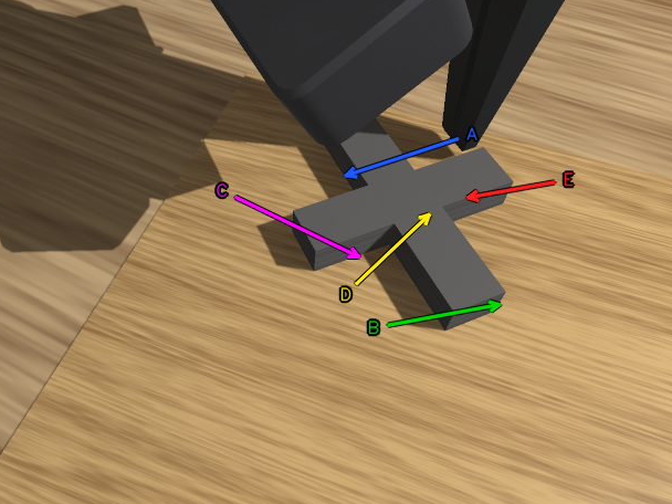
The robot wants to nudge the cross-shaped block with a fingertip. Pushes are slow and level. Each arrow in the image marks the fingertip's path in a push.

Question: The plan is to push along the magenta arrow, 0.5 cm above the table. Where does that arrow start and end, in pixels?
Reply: From (236, 197) to (358, 256)

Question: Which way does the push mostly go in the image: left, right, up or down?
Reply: right

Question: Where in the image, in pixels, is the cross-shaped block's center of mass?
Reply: (401, 207)

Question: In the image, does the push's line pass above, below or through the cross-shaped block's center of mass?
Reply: Below it

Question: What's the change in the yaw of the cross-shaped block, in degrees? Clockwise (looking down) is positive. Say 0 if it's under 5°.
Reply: -28
